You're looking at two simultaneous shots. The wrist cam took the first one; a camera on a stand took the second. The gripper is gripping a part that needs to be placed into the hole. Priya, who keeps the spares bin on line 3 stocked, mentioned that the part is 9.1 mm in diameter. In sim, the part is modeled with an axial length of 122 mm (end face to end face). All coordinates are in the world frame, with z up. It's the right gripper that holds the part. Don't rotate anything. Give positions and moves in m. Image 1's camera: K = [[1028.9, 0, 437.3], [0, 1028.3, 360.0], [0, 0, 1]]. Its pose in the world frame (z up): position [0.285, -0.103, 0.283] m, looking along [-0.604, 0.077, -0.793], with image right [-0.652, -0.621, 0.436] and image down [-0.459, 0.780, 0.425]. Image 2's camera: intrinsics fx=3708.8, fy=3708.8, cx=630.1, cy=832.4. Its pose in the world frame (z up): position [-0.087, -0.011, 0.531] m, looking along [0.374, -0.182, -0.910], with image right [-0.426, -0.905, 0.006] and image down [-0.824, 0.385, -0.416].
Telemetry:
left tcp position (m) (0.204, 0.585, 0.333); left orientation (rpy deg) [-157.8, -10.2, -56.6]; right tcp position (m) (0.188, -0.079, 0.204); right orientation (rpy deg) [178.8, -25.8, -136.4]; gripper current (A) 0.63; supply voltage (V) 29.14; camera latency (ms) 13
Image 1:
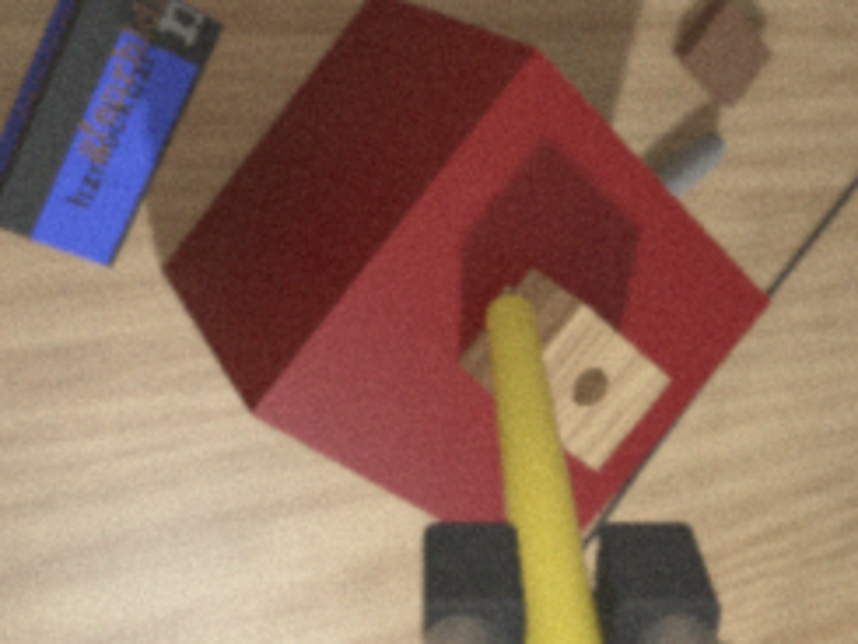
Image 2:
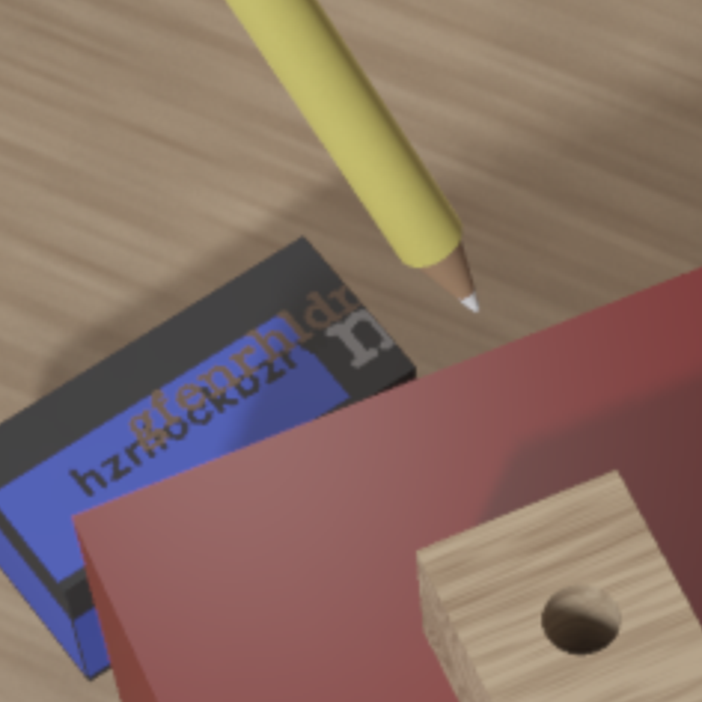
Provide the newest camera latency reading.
13 ms

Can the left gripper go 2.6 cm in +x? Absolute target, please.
(0.230, 0.585, 0.333)
